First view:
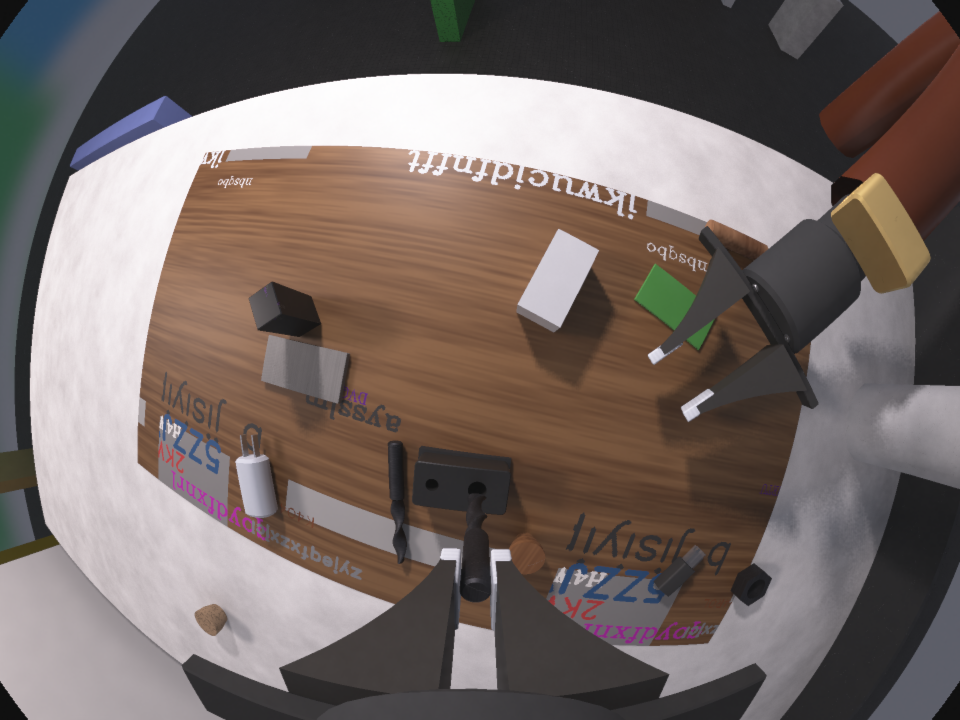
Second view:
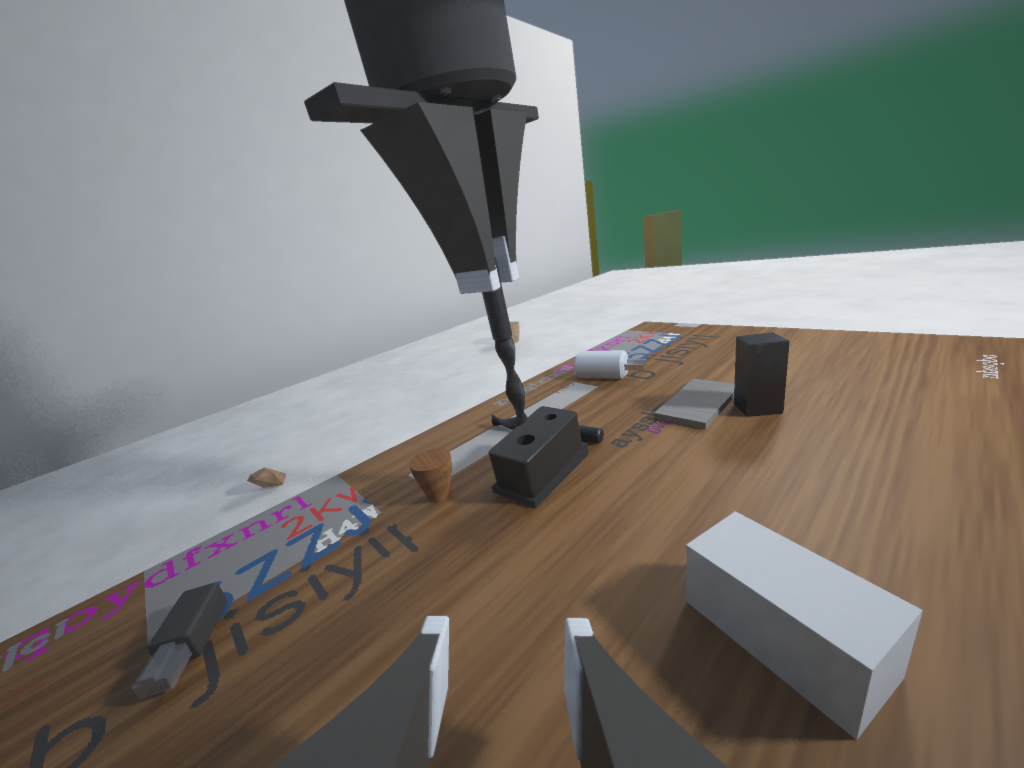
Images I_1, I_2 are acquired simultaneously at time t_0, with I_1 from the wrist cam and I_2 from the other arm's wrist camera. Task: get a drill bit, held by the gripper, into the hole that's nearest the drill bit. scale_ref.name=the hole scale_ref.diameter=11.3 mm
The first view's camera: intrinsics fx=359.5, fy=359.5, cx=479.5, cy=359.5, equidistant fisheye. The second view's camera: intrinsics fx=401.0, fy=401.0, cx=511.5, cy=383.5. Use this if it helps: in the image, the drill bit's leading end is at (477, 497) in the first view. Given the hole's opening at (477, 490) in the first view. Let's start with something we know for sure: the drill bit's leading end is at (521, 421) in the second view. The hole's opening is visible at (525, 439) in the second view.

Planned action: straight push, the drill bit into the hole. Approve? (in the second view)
Yes. It's lined up and straight, so push it straight in.
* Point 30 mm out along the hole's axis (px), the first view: (477, 509)
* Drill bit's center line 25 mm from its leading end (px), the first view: (476, 514)
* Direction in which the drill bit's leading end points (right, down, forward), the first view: [0.00, 0.02, 1.00]
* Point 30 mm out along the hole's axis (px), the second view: (515, 394)
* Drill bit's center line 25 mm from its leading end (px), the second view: (513, 382)
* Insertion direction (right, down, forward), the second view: [0.20, 0.89, 0.40]
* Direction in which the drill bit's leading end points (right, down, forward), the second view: [0.20, 0.89, 0.40]
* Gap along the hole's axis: 12.4 mm
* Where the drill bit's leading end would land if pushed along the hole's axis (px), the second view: (525, 439)
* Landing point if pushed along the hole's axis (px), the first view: (477, 490)
